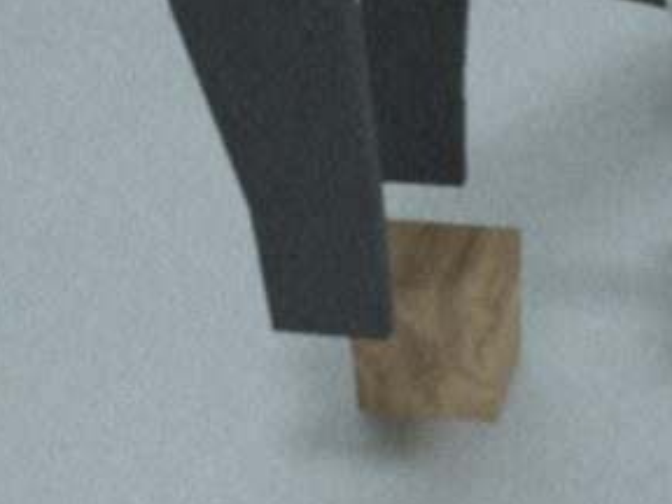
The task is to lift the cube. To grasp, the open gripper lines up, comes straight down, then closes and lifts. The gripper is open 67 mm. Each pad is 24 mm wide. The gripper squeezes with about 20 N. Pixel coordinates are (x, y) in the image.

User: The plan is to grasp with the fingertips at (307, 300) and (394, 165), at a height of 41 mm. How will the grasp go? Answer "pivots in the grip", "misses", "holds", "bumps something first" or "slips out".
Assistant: misses
